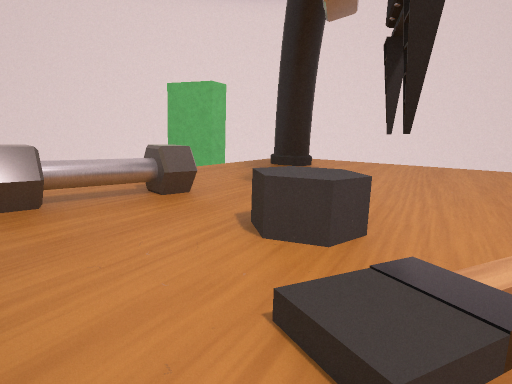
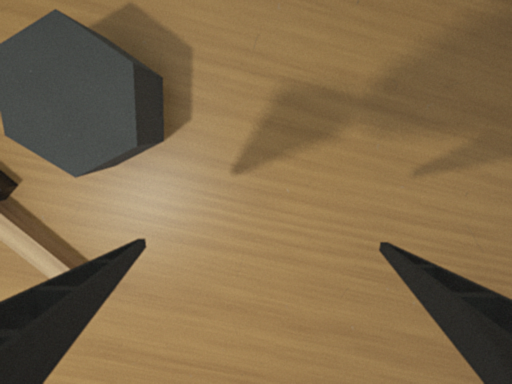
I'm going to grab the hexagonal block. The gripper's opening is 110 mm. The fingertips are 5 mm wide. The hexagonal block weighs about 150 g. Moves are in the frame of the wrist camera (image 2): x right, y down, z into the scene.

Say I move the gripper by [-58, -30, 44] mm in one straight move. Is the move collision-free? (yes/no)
yes
